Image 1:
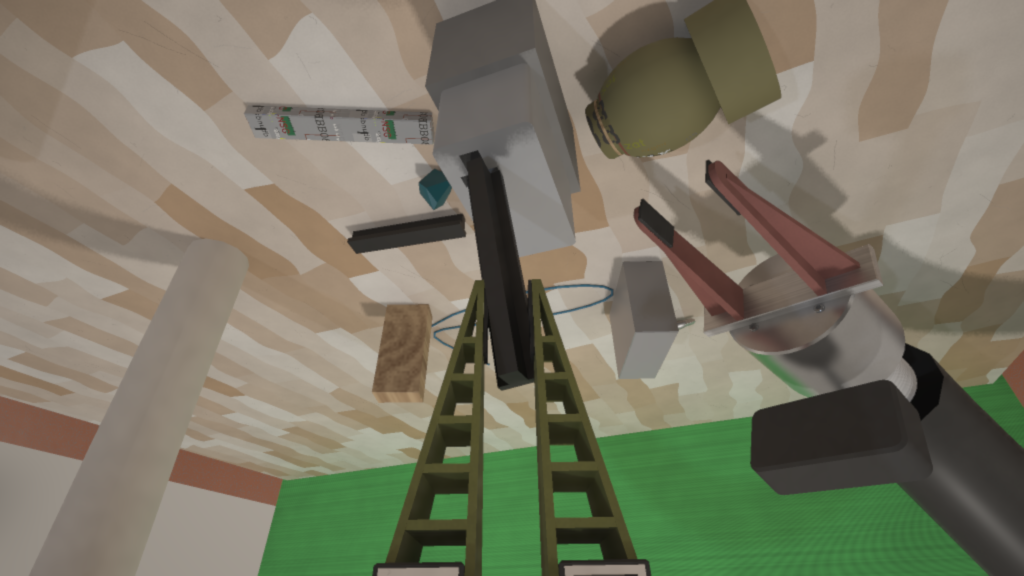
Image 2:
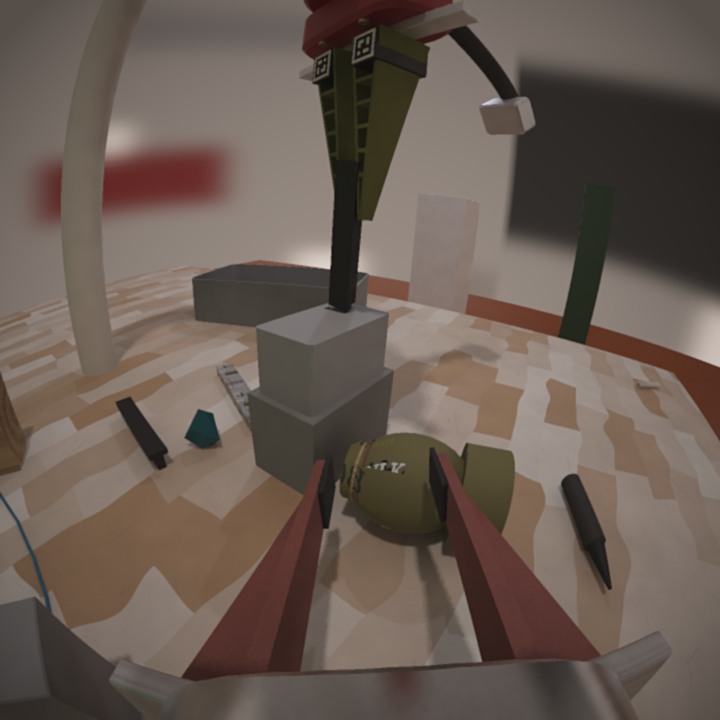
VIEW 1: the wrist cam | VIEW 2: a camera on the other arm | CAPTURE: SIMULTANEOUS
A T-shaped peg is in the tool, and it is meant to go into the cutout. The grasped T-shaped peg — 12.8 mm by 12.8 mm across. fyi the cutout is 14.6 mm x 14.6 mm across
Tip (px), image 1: (480, 171)
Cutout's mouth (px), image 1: (476, 168)
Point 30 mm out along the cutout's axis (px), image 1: (472, 229)
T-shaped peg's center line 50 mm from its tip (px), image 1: (500, 291)
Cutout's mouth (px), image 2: (341, 308)
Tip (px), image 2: (344, 304)
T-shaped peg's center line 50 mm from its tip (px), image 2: (350, 216)
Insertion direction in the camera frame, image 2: [-0.06, 0.90, 0.43]
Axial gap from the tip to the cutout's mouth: 3 mm
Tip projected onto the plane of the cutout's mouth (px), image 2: (344, 308)
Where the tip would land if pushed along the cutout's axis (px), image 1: (480, 166)
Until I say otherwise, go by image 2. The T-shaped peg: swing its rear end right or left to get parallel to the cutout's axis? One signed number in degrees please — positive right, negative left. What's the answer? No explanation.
-1
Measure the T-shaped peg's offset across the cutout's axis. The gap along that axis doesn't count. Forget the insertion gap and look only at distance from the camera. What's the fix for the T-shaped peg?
Move it away from the camera.
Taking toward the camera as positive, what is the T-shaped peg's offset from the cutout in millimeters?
1 mm
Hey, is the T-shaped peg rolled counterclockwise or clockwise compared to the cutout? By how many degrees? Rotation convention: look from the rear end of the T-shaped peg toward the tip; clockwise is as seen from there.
0 deg
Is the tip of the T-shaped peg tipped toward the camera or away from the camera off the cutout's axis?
Away
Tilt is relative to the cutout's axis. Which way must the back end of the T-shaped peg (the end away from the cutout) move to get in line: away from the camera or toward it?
Away from the camera
